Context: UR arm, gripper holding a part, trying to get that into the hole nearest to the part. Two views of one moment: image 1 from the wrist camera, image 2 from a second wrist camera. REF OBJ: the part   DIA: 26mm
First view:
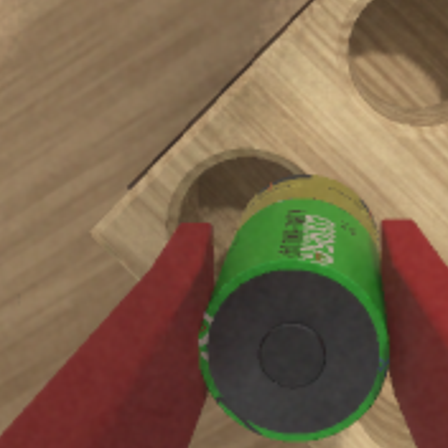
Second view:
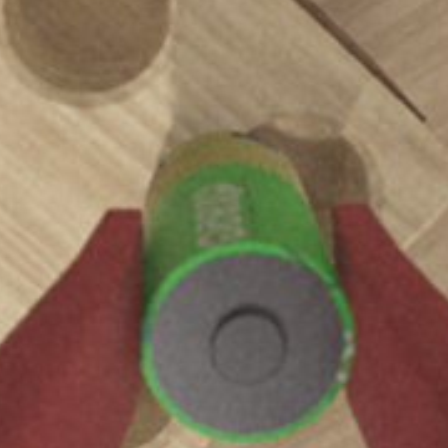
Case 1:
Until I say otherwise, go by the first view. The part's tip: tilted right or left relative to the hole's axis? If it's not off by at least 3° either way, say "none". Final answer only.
none
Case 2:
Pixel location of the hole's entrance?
(247, 229)
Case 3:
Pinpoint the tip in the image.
(307, 242)
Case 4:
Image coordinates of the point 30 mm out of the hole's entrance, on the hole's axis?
(226, 279)
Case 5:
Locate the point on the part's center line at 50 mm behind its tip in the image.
(292, 352)
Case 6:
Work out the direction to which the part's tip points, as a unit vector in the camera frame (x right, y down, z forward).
[0.08, -0.12, 0.99]
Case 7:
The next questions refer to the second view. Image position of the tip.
(224, 207)
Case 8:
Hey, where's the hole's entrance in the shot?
(291, 200)
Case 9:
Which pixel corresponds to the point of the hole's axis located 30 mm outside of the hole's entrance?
(318, 271)
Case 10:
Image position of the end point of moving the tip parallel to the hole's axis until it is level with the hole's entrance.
(222, 197)
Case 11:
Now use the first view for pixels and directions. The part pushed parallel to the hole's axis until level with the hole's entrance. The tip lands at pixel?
(308, 235)
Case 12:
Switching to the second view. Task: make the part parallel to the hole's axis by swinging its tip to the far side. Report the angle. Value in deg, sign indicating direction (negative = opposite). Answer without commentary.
-1
